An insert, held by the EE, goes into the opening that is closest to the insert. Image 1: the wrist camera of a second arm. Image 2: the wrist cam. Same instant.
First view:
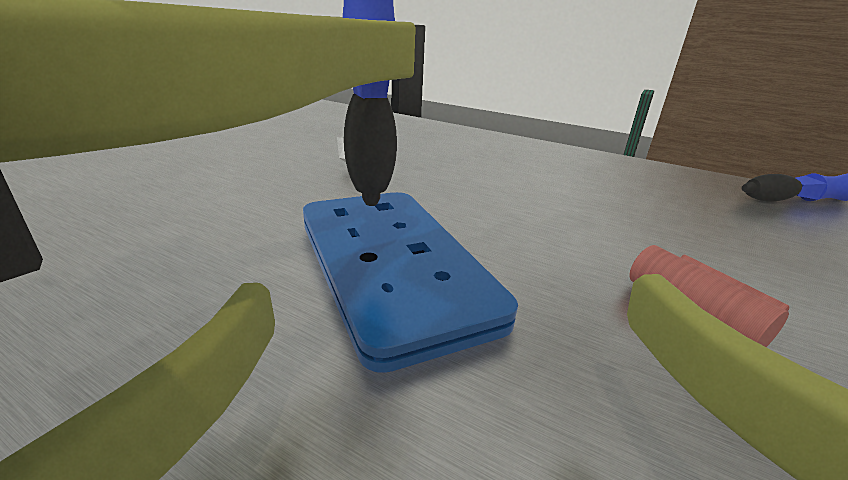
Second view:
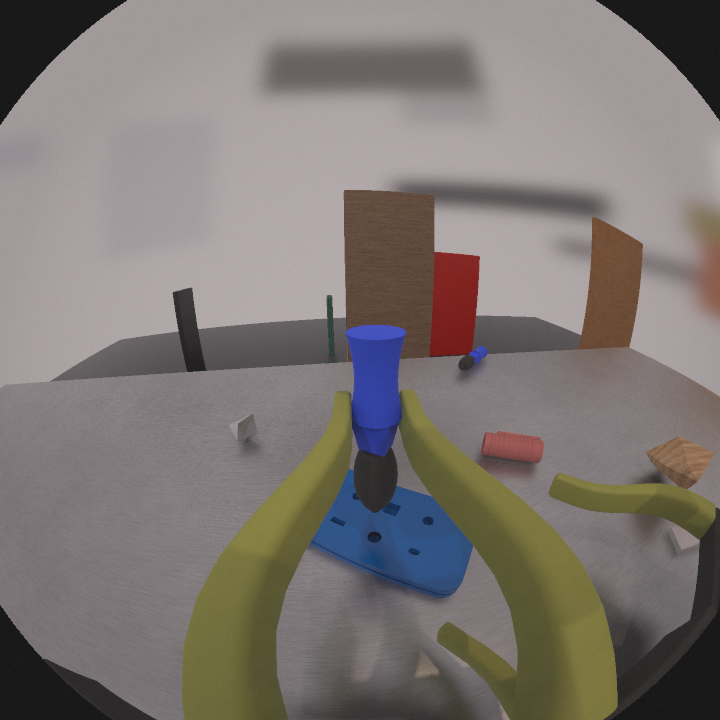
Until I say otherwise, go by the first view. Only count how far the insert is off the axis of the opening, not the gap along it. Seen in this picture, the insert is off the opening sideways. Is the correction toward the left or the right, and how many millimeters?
Toward the left, 1 mm
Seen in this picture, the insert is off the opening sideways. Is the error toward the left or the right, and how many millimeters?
Toward the right, 1 mm
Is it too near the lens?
No
